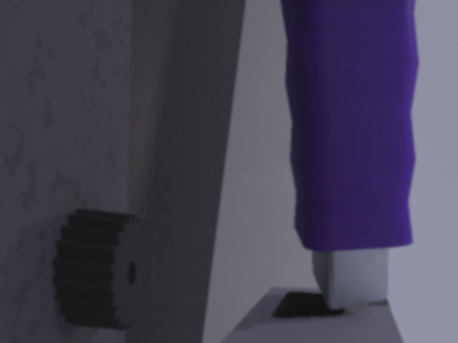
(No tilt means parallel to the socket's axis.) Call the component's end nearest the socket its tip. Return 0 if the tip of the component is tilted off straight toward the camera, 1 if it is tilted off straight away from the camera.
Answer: 1

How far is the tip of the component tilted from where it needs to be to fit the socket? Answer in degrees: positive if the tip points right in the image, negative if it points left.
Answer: +3°

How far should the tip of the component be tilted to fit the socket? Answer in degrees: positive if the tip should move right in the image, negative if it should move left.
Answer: -3°

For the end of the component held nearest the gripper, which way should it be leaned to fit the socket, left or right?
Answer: right

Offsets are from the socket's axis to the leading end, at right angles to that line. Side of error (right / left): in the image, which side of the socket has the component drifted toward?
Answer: Right
